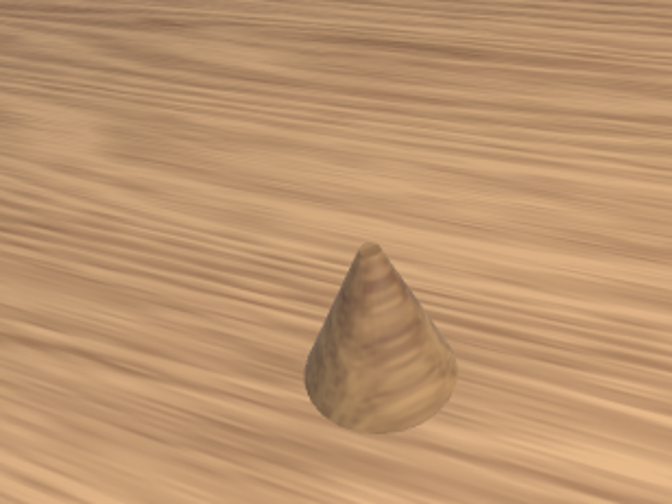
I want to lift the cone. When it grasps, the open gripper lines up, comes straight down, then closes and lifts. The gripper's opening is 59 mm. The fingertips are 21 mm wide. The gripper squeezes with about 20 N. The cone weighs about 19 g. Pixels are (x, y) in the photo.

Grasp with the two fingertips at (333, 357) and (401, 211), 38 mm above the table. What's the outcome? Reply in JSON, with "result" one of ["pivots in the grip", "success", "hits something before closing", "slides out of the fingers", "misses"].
{"result": "success"}
